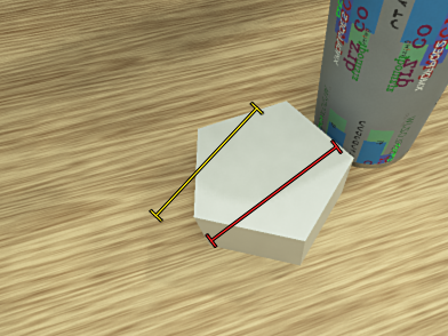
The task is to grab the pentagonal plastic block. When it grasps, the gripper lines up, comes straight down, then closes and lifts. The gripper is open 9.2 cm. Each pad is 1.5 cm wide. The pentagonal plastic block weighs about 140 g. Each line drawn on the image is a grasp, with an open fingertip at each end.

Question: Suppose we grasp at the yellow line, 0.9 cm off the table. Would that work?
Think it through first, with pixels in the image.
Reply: Open fingertips: (155, 215) and (256, 108)
Way in: clear.
The fingers overlap it by 2.8 cm from their tips.
They meet a corner or a slope.
That's too steep for friction to hold.
Answer: No.
